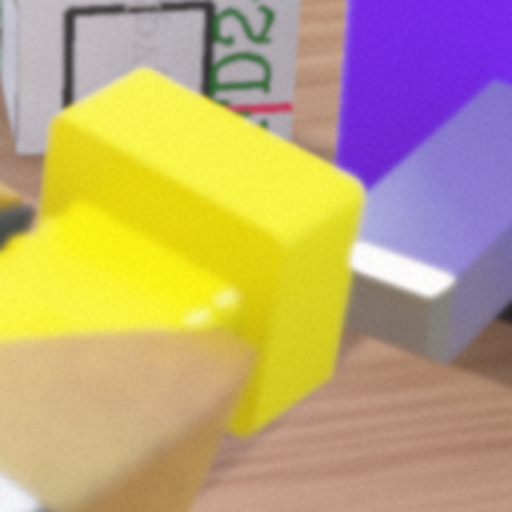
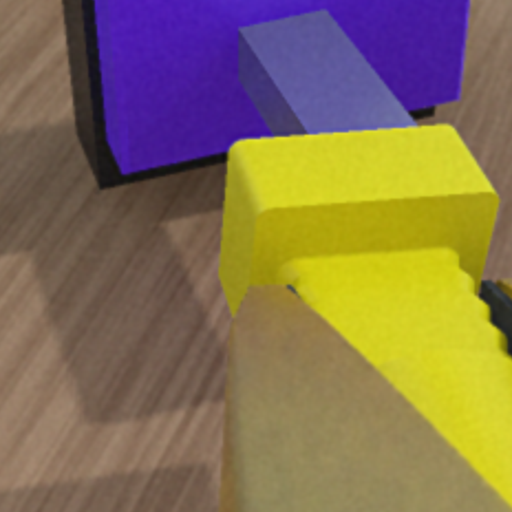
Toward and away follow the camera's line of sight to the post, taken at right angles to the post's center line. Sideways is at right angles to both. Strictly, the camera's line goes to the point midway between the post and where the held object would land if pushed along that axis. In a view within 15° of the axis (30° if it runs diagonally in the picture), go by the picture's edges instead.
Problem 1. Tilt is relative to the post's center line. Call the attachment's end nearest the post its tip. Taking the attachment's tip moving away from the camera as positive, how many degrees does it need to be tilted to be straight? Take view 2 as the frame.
-3.9°
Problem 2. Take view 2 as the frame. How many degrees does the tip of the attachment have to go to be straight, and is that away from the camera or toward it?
3.9°, toward the camera
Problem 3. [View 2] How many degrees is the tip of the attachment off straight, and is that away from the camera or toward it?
3.9°, away from the camera
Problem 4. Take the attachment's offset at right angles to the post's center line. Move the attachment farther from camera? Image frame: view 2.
Yes
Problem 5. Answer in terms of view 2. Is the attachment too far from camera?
No
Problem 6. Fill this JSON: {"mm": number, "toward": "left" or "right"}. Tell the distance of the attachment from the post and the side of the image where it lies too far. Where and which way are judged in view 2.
{"mm": 4.8, "toward": "left"}
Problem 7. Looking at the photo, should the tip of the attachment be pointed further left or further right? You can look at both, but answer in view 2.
It should be pointed further left.
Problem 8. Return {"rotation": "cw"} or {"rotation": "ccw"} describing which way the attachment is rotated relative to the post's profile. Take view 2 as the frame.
{"rotation": "cw"}
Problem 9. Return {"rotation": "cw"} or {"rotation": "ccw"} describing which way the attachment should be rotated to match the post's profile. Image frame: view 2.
{"rotation": "ccw"}
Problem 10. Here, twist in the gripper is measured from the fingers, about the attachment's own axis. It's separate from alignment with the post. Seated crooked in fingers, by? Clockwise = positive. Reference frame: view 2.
-3.8°
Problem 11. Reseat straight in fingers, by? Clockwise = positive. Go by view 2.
+3.8°
